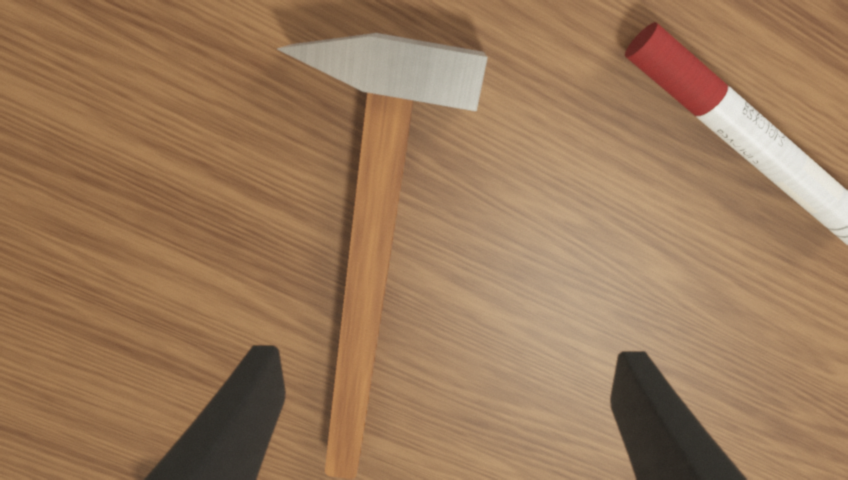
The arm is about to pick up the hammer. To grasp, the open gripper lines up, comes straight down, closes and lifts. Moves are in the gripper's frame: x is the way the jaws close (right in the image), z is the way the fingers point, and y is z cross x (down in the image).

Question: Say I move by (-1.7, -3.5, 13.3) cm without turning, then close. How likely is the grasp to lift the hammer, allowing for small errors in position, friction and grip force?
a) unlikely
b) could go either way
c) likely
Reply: c

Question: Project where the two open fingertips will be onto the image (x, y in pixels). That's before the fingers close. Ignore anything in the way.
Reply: (321, 107) and (495, 106)

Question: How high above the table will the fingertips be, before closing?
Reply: 0.6 cm
